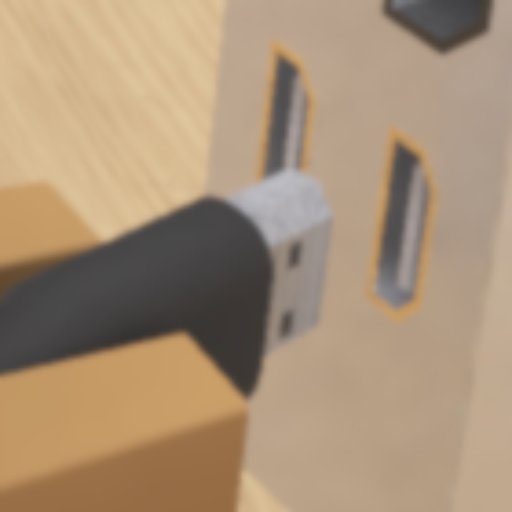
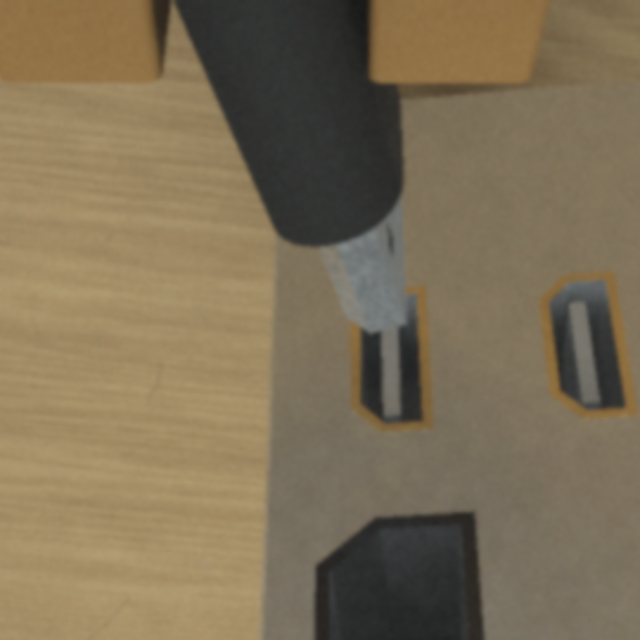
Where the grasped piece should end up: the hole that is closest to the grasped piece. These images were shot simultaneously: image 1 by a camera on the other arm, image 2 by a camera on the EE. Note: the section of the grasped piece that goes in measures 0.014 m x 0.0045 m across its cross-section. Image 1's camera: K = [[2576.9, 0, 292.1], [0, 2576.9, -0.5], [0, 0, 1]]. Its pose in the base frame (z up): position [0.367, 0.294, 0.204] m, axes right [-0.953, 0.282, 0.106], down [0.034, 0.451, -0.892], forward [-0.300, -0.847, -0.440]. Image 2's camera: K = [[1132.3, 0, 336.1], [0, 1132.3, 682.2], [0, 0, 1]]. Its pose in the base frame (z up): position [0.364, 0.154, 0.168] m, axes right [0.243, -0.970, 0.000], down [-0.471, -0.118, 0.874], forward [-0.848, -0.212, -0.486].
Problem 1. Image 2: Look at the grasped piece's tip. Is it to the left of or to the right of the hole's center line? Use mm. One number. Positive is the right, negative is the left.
-0.5

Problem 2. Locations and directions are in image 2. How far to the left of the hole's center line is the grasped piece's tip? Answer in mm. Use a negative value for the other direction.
0.5

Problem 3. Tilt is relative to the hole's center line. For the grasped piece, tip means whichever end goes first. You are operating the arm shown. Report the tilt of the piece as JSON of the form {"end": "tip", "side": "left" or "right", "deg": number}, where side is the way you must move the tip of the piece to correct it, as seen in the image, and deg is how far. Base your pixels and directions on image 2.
{"end": "tip", "side": "left", "deg": 12}
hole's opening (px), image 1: (403, 231)
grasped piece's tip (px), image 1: (305, 257)
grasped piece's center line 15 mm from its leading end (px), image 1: (169, 327)
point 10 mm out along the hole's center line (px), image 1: (301, 261)
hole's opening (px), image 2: (389, 357)
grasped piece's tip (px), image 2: (375, 265)
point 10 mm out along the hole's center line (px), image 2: (382, 259)
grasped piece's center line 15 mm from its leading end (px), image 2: (310, 85)
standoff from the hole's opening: 10.1 mm
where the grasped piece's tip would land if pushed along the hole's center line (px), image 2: (384, 364)
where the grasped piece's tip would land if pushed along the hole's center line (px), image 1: (408, 226)
